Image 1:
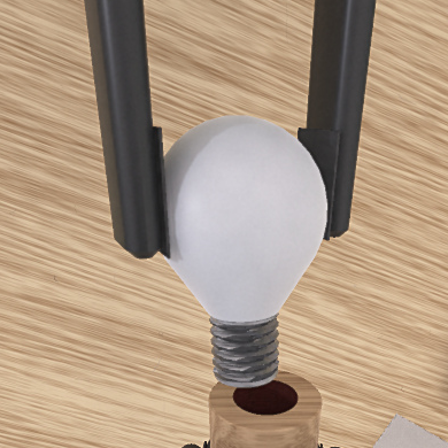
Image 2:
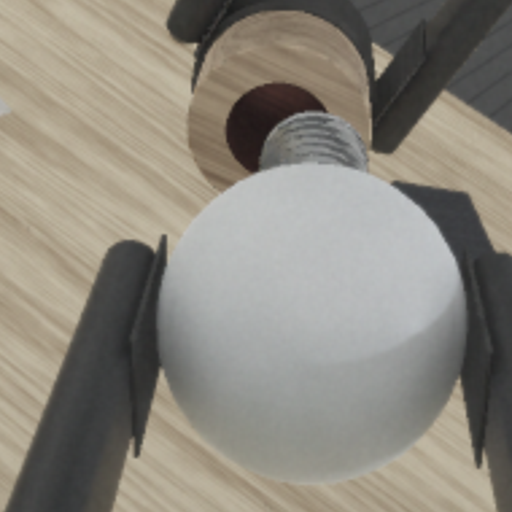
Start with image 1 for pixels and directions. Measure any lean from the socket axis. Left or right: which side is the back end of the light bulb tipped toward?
Left

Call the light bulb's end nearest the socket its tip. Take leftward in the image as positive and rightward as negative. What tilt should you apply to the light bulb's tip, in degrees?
3°

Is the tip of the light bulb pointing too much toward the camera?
Yes

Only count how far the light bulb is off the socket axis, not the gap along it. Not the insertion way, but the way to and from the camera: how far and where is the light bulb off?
3.0 mm too close to the camera

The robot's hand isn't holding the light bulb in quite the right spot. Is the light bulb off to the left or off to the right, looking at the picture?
It's off to the left.

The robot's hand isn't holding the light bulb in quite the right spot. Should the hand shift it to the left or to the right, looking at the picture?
It should shift it to the right.

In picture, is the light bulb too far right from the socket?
No
